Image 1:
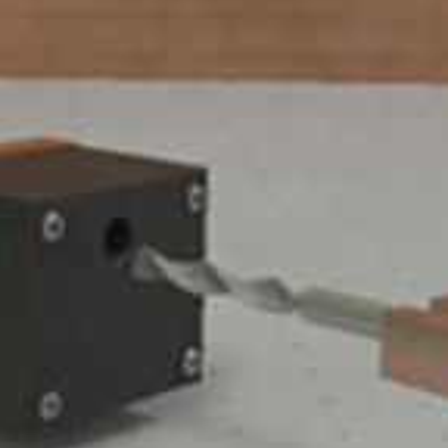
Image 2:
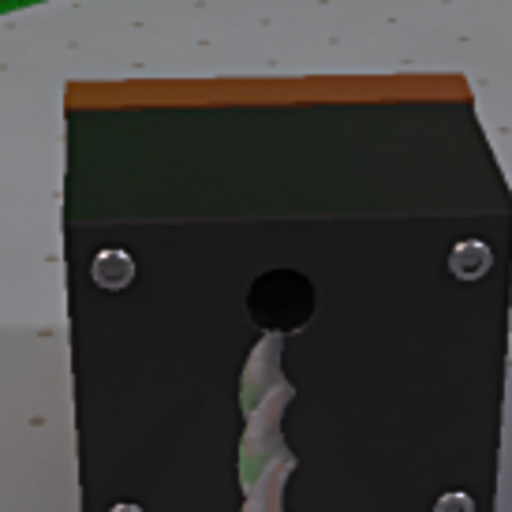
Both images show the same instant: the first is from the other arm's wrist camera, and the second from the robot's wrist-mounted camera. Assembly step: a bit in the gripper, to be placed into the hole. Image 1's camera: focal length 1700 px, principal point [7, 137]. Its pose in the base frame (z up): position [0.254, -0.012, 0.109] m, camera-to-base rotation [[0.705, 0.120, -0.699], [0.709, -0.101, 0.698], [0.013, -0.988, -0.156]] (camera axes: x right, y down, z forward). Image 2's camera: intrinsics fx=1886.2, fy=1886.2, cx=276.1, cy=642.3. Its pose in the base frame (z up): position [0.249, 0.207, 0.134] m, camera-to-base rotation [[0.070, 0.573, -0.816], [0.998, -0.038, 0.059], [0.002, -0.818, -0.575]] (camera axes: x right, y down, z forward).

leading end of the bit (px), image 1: [140, 261]
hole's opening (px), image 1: [118, 238]
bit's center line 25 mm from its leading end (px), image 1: [243, 287]
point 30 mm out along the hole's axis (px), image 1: [247, 266]
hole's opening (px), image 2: [281, 302]
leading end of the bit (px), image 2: [267, 353]
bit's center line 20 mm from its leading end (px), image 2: [268, 439]
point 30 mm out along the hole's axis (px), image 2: [302, 427]
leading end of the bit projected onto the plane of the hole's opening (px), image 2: [263, 325]
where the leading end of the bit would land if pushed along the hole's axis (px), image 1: [111, 255]
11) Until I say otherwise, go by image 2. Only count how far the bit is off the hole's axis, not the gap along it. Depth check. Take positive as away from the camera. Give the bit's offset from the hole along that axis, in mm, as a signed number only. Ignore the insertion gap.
+3
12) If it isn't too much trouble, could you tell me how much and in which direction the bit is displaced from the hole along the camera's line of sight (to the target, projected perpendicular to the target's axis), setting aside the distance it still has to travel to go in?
3 mm away from the camera
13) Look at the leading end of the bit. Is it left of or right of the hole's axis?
left
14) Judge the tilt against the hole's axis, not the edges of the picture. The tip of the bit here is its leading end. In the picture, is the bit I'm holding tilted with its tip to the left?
No
